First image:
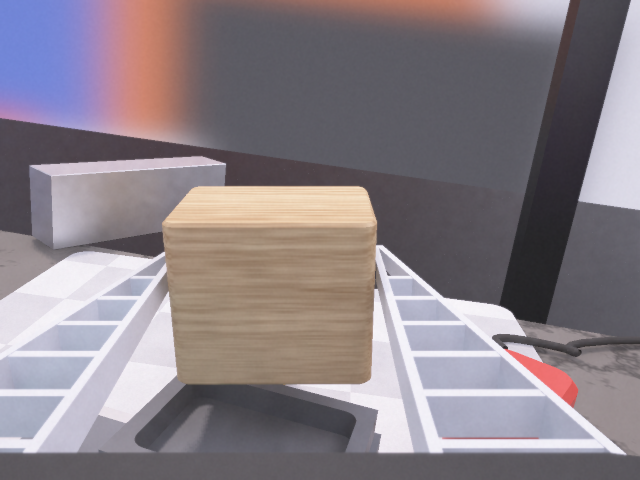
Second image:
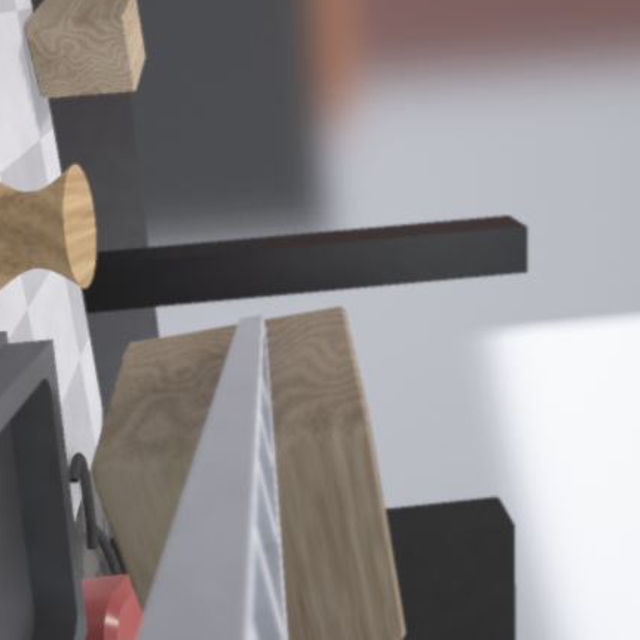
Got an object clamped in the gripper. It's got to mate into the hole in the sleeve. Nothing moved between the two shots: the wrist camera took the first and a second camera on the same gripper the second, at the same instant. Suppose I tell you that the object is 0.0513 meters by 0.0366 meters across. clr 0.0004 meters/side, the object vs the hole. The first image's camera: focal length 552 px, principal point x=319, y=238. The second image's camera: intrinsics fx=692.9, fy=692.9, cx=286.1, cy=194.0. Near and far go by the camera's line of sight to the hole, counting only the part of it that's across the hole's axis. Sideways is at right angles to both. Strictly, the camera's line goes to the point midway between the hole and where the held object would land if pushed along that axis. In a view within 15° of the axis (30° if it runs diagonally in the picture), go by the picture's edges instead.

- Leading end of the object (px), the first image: x=278, y=349
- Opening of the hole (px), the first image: x=252, y=427
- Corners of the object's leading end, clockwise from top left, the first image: x=204, y=320, x=359, y=320, x=369, y=384, x=178, y=384
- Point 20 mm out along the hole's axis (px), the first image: x=258, y=363
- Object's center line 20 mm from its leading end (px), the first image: x=276, y=286
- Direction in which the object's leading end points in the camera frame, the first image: [0.00, 0.94, 0.34]
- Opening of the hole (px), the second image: x=34, y=560
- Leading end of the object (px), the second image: x=146, y=501
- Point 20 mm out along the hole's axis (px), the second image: x=154, y=547
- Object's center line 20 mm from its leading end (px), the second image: x=248, y=484
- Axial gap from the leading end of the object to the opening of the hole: 16.3 mm
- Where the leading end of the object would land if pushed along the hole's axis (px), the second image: x=60, y=510
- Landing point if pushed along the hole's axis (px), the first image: x=273, y=397
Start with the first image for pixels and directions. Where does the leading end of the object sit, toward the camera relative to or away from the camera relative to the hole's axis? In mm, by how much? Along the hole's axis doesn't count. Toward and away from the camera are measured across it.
Away, 14.9 mm
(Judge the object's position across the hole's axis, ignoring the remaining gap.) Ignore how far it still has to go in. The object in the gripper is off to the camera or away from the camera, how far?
Away from the camera, 14.9 mm.
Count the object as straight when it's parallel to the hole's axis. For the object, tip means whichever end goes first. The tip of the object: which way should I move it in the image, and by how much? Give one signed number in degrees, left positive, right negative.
7°
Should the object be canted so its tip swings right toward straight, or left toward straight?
Left
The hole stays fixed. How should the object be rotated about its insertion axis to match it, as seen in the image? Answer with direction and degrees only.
clockwise 16 degrees
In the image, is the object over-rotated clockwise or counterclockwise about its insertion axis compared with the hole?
counterclockwise
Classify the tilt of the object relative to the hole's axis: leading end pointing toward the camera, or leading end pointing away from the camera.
Away
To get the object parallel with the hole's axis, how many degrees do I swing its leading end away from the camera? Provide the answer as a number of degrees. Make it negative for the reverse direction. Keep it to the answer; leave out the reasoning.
-2
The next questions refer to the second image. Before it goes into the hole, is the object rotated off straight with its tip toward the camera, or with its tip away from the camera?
It's rotated with its tip away from the camera.
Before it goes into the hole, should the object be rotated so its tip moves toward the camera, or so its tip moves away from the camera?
It should be rotated so its tip moves toward the camera.
